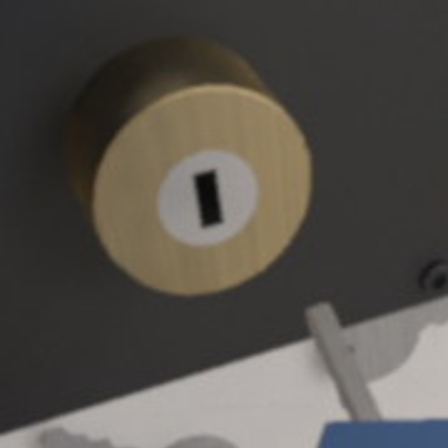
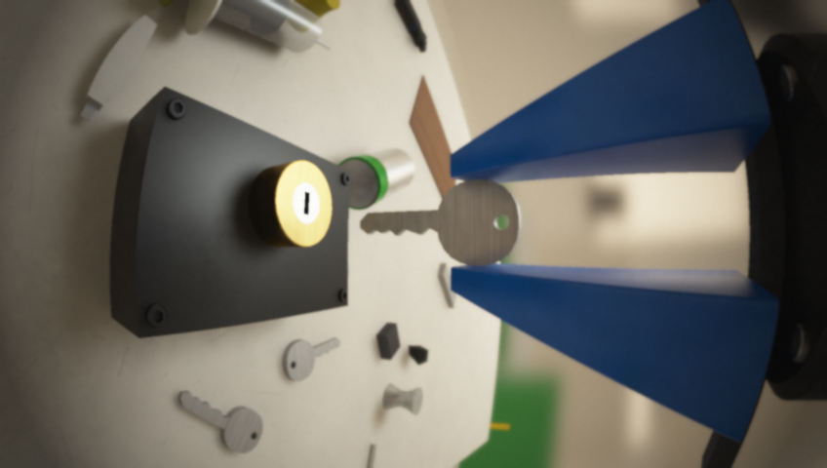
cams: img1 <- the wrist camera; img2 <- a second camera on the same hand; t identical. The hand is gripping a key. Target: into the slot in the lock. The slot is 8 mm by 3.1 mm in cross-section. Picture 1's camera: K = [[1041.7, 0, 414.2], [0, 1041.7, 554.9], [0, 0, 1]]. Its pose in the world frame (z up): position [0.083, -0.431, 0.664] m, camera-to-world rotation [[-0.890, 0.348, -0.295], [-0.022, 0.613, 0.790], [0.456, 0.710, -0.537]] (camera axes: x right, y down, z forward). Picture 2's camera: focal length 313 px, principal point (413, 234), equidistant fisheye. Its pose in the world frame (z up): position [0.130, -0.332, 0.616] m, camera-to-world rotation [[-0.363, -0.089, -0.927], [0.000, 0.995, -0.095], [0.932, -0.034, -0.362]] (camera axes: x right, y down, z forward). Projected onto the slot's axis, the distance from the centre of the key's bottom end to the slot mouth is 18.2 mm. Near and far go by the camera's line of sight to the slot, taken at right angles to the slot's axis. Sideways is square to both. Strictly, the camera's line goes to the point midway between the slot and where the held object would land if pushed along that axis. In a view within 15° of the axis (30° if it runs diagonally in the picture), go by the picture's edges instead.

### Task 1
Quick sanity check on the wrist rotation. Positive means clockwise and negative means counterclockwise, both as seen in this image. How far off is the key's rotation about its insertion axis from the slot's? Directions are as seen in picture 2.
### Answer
-5°

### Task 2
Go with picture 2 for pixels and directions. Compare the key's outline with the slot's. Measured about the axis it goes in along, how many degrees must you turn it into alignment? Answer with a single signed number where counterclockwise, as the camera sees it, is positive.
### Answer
-5 degrees

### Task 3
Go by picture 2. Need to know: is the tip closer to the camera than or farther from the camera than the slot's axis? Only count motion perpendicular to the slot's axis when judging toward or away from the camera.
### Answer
Farther

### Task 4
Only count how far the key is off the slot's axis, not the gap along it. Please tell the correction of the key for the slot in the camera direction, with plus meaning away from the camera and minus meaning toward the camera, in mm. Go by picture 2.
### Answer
-5.1 mm

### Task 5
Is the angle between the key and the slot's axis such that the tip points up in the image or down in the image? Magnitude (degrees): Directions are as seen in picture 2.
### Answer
Up, 1°

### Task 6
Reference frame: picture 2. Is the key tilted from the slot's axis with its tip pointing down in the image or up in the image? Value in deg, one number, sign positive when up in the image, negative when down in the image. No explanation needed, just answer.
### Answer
1

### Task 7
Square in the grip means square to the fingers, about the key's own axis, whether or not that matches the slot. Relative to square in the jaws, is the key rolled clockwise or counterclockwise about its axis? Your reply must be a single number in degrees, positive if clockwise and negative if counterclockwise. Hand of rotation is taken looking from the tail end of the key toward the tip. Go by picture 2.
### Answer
0

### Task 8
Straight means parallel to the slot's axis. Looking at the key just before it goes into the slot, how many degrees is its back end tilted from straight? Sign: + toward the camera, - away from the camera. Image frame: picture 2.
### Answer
+7°

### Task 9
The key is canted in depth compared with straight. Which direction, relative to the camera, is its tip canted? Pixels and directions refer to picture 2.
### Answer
Away from the camera
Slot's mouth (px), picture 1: (208, 199)
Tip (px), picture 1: (315, 312)
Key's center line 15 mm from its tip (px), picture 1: (353, 394)
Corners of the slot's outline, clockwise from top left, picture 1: (192, 174), (215, 168), (223, 223), (201, 229)
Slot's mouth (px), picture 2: (306, 203)
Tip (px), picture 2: (362, 224)
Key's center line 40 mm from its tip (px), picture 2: (485, 222)
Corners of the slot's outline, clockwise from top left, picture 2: (304, 190), (310, 192), (309, 215), (303, 214)
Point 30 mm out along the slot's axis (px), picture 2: (386, 194)
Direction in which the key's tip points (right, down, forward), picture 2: [-0.88, 0.00, 0.47]
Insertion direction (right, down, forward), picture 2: [-0.93, 0.03, 0.36]
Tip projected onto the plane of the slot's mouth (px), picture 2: (318, 227)
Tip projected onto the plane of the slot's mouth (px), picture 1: (262, 234)
